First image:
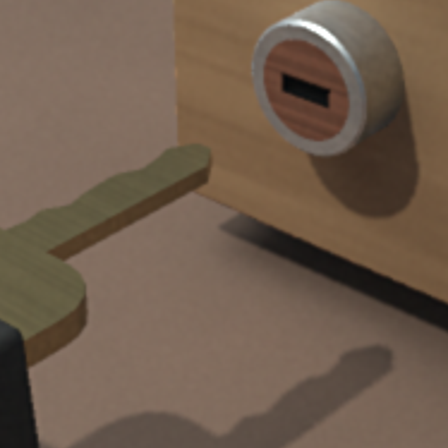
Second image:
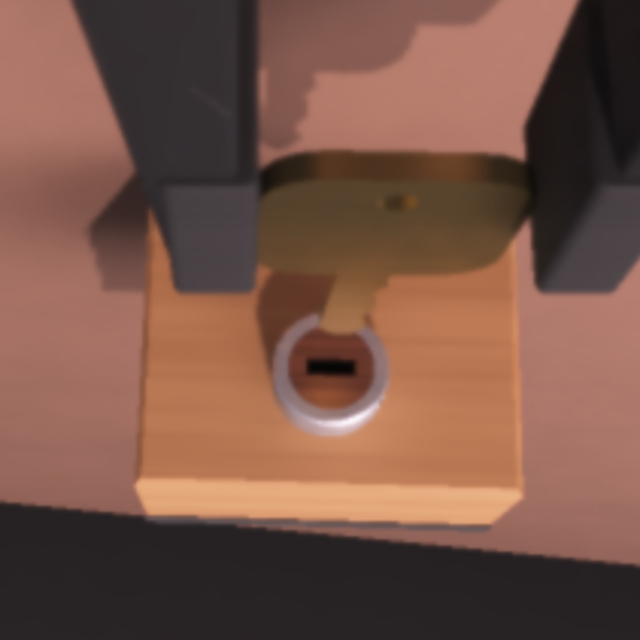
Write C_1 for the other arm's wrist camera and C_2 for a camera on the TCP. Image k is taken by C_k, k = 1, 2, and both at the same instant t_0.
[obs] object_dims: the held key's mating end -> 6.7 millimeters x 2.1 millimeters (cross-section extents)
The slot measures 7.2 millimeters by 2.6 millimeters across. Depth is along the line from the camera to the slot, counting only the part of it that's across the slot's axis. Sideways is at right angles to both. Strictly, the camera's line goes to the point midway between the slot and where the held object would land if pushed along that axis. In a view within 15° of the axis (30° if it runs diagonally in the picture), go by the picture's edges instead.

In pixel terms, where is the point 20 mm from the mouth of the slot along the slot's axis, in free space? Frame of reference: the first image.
(190, 155)

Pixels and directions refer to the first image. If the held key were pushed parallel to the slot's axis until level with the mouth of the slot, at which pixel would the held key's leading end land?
(303, 98)

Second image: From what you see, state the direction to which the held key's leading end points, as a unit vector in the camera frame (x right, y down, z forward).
[-0.05, 0.29, 0.95]

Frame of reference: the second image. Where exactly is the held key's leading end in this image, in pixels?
(341, 326)

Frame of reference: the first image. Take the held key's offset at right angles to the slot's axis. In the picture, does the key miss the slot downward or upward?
It misses downward in the picture.

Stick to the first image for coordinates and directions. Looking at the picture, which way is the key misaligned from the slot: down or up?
Down

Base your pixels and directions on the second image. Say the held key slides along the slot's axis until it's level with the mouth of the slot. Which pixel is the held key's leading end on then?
(333, 359)

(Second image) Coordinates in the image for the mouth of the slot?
(331, 367)

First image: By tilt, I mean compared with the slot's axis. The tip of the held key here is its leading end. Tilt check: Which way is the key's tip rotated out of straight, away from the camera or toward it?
The tip is rotated 3° toward the camera.

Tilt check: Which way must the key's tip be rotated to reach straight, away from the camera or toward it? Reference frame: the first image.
The tip must be rotated 3° away from the camera.

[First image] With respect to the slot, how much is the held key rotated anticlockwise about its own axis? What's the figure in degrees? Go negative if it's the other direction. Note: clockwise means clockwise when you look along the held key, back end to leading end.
2

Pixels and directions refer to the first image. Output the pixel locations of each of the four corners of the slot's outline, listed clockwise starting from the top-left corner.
(281, 71), (330, 89), (329, 109), (281, 91)

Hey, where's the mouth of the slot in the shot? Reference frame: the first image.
(305, 90)

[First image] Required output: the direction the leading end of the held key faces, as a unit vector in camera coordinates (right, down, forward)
[0.71, -0.36, 0.61]

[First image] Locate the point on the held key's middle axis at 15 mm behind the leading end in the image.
(103, 207)

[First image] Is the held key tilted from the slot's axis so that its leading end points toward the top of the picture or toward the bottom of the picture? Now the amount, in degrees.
1° down

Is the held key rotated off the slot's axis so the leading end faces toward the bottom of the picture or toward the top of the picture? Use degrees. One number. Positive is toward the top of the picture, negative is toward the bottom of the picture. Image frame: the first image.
-1

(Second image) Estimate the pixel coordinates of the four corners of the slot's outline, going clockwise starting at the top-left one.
(306, 357), (356, 359), (356, 376), (306, 375)

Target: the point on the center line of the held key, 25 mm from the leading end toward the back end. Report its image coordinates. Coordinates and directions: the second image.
(367, 264)

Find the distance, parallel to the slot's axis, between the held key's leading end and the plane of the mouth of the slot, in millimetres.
17 mm

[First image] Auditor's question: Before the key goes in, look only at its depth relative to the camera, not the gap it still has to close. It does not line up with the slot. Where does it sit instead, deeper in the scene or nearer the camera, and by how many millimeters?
Deeper in the scene, 1 mm

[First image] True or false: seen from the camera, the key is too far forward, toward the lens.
False

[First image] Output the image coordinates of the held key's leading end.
(204, 154)
